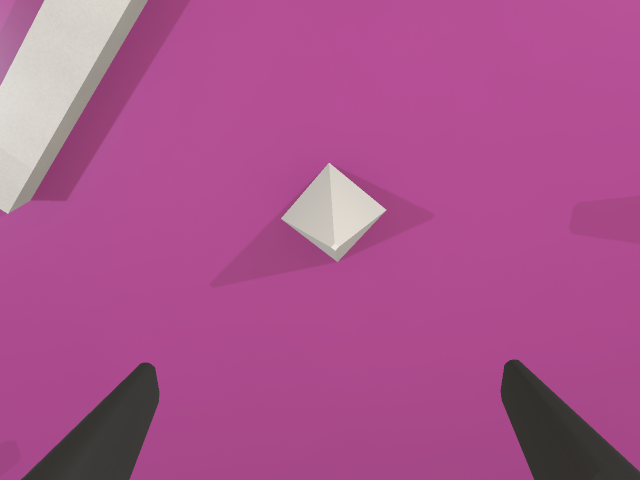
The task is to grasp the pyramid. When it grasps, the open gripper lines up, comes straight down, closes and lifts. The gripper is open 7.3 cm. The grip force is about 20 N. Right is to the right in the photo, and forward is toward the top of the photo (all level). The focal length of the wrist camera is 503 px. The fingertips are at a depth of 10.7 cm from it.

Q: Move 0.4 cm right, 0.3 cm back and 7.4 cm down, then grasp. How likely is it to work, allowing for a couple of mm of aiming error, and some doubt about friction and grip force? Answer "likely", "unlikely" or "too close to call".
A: too close to call

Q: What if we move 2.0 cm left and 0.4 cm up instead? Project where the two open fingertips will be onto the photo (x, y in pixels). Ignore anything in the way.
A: (57, 391) and (411, 388)

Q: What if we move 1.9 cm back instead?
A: (167, 447) and (490, 445)

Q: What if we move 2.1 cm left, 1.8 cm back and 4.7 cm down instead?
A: (144, 330) and (378, 328)
